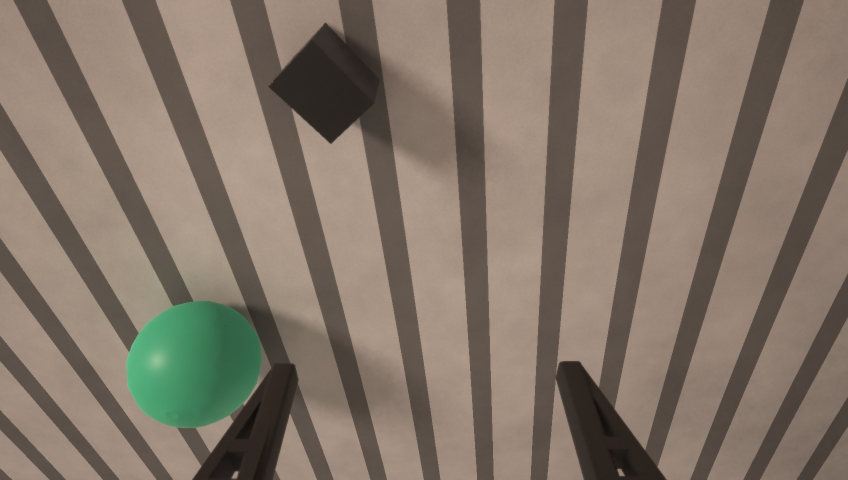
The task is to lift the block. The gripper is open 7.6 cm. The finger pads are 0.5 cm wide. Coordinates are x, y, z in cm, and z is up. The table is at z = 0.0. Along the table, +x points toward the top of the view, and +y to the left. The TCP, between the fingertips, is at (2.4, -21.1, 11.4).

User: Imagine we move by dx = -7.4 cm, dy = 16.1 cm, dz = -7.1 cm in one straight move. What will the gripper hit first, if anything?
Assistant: The ball

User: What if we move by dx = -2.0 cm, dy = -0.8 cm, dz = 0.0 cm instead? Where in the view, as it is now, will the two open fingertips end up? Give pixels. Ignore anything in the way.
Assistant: (331, 412) and (572, 411)
